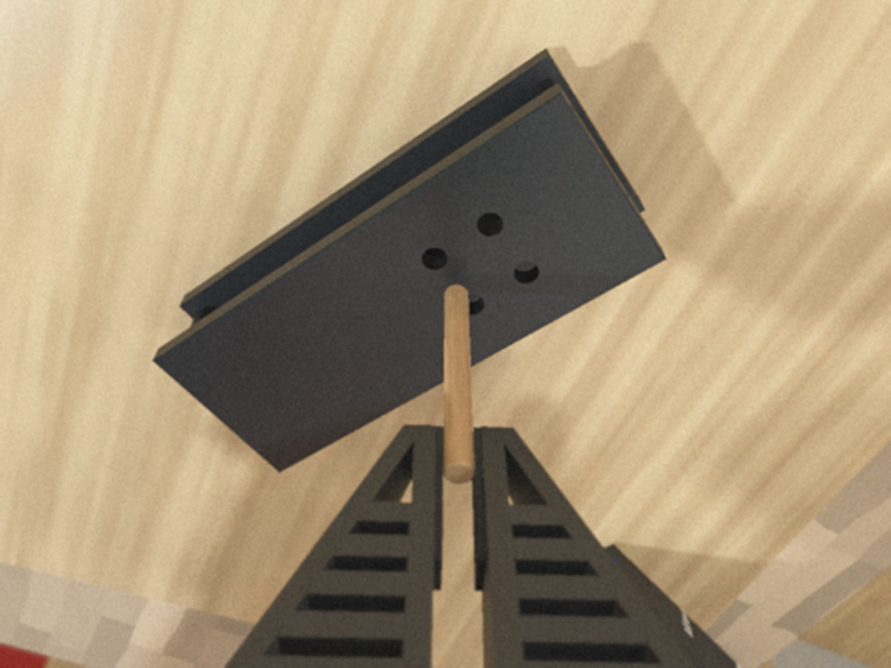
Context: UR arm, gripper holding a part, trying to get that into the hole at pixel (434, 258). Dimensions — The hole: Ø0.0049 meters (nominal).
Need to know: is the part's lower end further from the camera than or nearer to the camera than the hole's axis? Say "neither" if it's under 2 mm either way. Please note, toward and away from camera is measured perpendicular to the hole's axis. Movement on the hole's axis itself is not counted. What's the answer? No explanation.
Further

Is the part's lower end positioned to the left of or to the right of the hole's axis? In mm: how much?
Right, 4.1 mm

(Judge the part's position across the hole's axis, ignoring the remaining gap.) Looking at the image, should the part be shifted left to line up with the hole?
Yes
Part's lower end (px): [456, 293]
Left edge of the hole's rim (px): [421, 258]
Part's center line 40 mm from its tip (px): [458, 438]
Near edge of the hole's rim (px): [434, 247]
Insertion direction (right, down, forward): [0.00, -0.57, 0.82]
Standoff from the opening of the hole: 3.8 mm
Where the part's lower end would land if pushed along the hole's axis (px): [456, 283]
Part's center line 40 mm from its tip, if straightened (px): [458, 438]
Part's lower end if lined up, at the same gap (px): [434, 269]
